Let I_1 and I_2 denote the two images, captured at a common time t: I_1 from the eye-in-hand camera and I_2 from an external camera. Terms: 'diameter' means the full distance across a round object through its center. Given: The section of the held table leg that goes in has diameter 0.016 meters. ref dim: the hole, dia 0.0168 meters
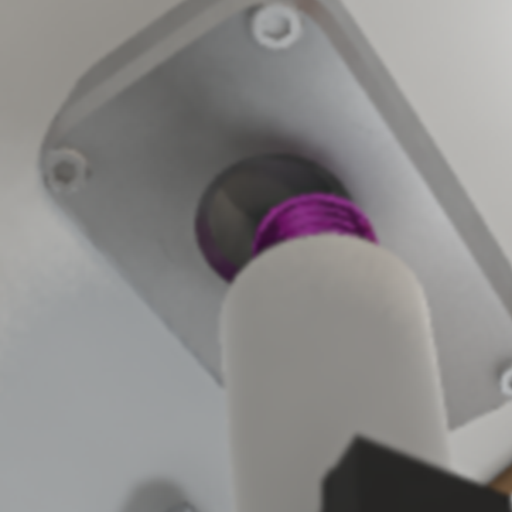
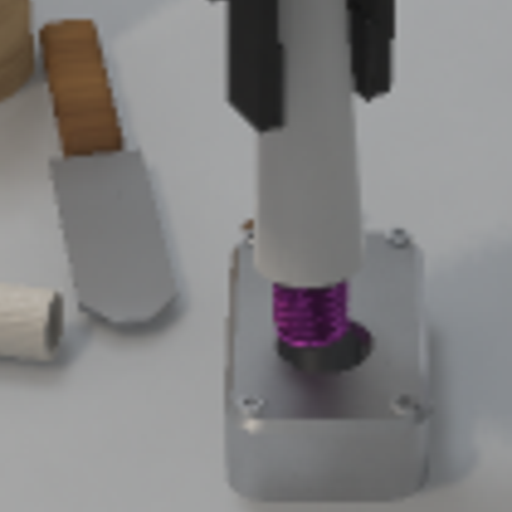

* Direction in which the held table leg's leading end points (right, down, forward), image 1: [-0.08, -0.64, 0.77]
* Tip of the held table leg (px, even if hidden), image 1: (315, 246)
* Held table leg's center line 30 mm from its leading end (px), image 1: (332, 396)
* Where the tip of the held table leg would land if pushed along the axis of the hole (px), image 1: (315, 243)
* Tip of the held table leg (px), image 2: (311, 327)
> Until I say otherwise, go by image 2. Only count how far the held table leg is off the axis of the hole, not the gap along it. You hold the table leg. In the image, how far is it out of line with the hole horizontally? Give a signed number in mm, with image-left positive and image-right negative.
+2.8 mm
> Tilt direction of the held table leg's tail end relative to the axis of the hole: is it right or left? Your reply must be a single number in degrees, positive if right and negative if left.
-1.1
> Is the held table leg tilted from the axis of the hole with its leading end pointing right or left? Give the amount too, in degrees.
Right, 1.1°
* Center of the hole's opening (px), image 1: (276, 227)
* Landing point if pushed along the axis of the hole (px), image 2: (311, 330)
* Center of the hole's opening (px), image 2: (324, 343)
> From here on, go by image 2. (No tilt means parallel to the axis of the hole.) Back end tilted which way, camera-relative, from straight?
Away from the camera.
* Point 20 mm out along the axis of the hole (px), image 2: (324, 264)
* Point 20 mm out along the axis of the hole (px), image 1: (273, 314)
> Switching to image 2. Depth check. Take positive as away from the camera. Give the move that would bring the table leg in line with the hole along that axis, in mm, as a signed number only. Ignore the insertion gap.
-4.7
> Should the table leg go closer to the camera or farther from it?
Closer
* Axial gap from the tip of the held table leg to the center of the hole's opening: 0.7 mm
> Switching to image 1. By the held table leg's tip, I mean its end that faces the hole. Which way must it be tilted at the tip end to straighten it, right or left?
right
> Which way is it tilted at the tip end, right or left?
left
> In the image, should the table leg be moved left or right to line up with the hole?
Left
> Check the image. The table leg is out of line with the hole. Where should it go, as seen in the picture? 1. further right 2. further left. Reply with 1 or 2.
2
